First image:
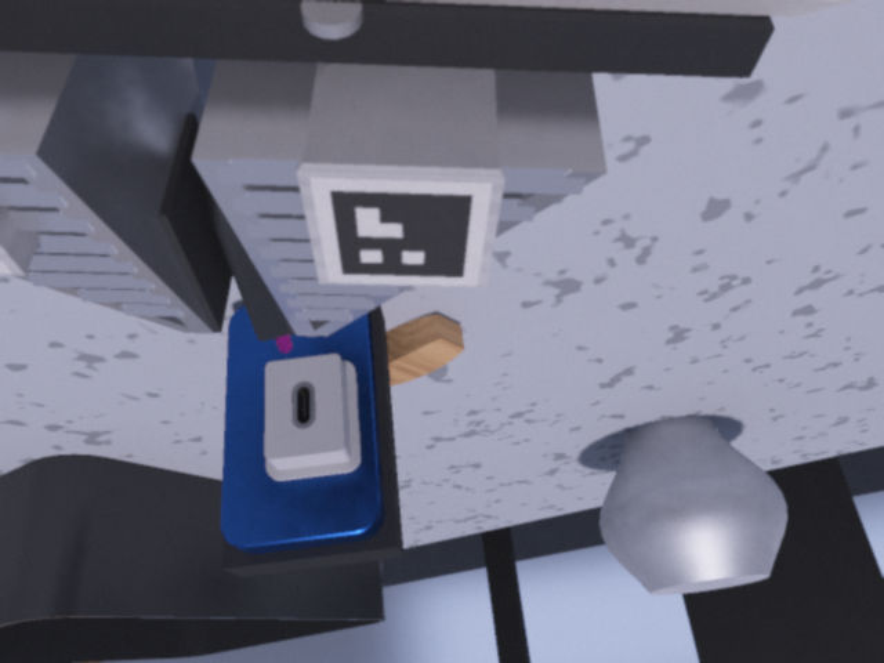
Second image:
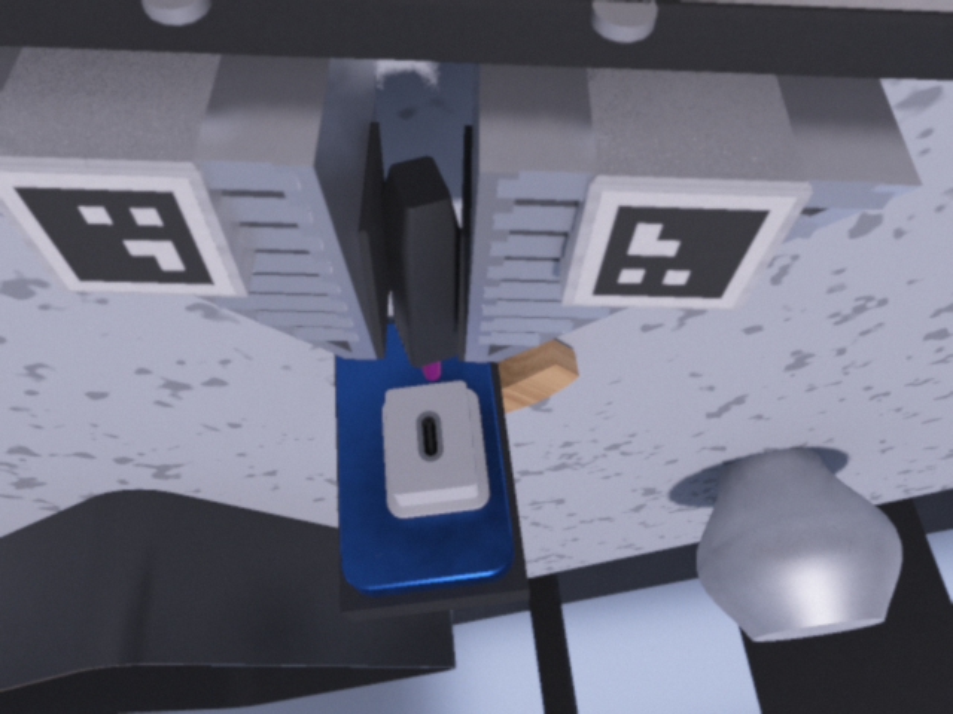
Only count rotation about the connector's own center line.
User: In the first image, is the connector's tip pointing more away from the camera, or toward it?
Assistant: away

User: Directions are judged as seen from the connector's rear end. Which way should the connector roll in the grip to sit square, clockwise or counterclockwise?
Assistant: clockwise

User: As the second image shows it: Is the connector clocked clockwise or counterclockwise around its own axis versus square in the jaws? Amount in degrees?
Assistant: 21° counterclockwise

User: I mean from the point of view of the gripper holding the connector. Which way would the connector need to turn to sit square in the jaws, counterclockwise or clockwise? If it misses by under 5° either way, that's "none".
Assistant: clockwise
